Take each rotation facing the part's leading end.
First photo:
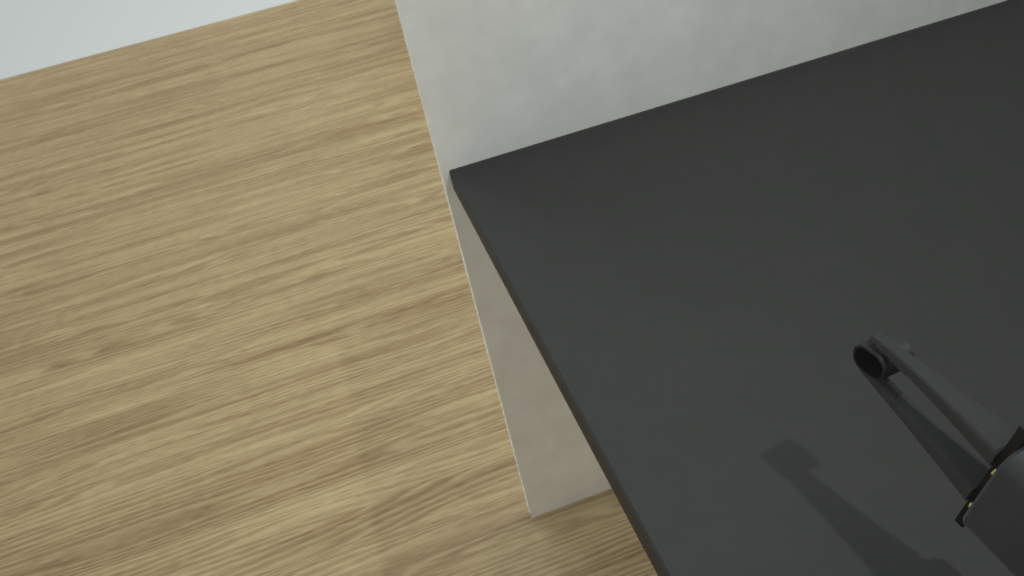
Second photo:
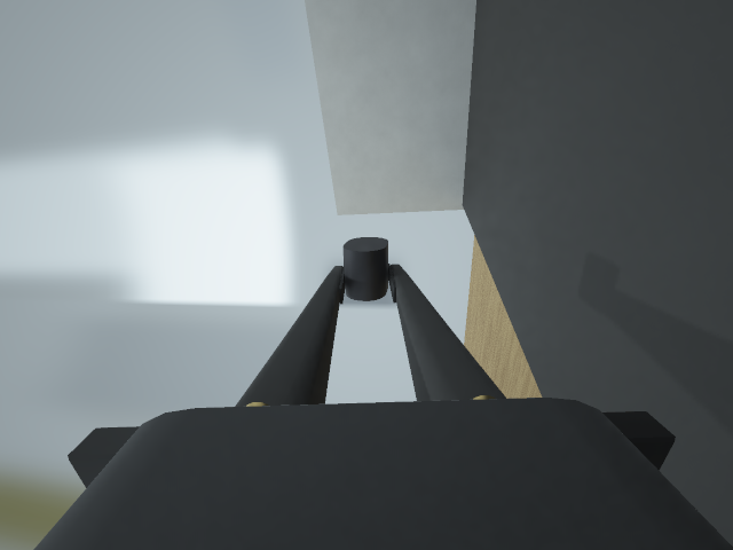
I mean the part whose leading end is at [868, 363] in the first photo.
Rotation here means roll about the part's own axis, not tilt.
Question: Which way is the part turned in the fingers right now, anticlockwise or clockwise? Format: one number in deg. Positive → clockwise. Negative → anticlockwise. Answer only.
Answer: -11

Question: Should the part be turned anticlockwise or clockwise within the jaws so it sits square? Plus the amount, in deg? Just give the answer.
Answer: Clockwise, 11°
